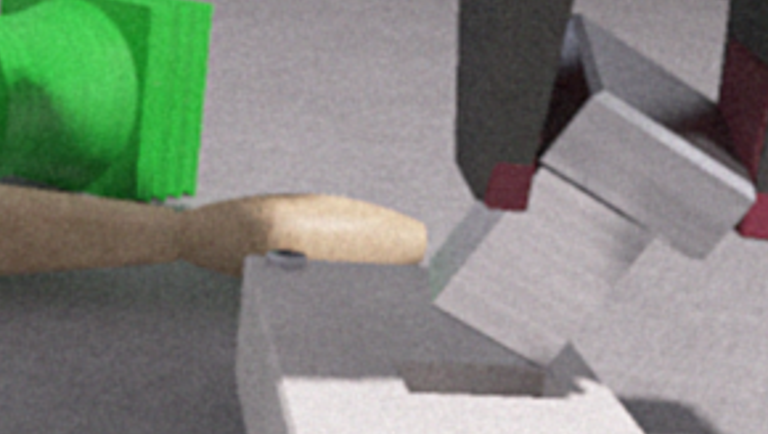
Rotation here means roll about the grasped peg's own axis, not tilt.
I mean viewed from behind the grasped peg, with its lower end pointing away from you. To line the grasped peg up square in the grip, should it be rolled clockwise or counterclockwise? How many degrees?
counterclockwise, 4 degrees
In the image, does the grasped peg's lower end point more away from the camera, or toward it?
away
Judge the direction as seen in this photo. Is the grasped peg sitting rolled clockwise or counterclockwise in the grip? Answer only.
clockwise
